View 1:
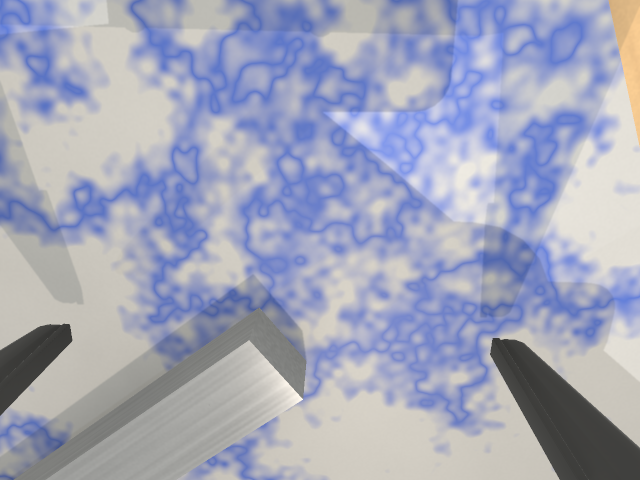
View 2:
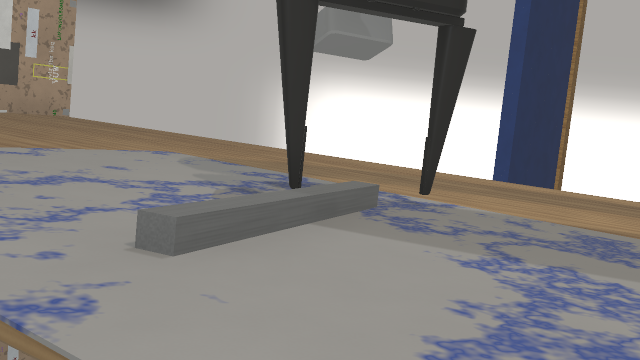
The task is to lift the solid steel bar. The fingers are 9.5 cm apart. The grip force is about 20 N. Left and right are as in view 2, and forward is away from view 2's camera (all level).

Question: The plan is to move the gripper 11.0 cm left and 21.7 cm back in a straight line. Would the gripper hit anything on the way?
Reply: No
